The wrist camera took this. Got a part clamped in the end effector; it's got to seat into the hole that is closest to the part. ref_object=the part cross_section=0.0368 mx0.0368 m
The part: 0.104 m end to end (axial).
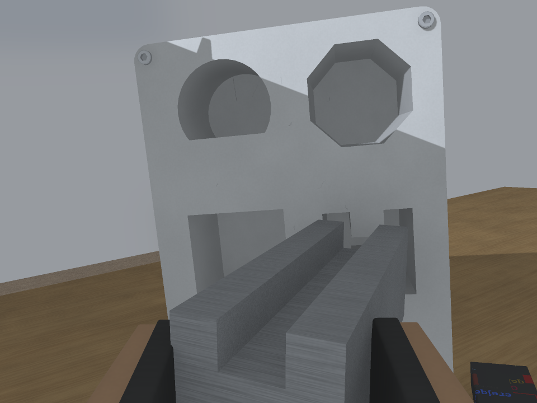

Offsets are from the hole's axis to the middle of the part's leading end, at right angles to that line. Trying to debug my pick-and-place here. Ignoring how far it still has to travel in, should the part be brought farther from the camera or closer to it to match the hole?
Closer

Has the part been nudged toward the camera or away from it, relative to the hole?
Away from it

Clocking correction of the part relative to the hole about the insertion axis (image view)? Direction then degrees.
CCW 5 deg

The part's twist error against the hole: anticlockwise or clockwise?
The twist error is clockwise.

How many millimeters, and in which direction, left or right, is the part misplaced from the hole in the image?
4.8 mm, left

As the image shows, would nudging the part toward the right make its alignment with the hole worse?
No

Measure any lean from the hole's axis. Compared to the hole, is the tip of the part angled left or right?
Right.

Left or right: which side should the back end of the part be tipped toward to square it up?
Right
